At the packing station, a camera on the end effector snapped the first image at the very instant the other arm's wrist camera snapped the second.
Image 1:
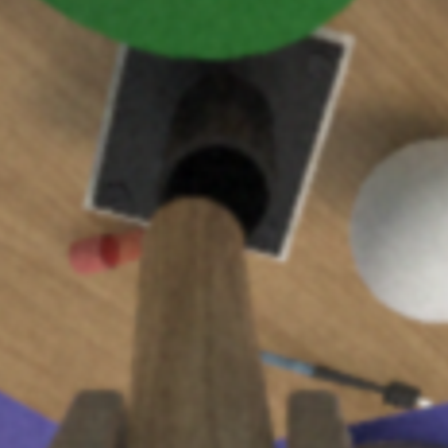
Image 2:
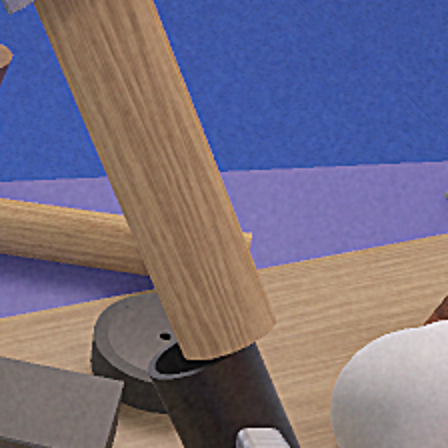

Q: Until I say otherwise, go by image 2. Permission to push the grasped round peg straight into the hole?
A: No. Swing the grasped round peg's rear end 3° toward the viewer, pivoting on its leading end. Shift the grasped round peg 7.2 mm to the left and 8.1 mm away from the viewer. Then slide it straight in.
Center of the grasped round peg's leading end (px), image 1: (192, 248)
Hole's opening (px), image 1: (217, 196)
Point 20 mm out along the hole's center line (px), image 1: (214, 231)
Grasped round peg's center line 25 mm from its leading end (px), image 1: (194, 298)
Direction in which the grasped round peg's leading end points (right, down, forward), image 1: [-0.05, -0.46, 0.89]
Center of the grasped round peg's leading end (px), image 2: (228, 336)
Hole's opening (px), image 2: (197, 349)
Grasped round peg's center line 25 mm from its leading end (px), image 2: (185, 231)
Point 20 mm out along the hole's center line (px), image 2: (162, 272)
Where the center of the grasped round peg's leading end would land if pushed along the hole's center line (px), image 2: (234, 348)
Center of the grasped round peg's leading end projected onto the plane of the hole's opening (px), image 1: (193, 242)
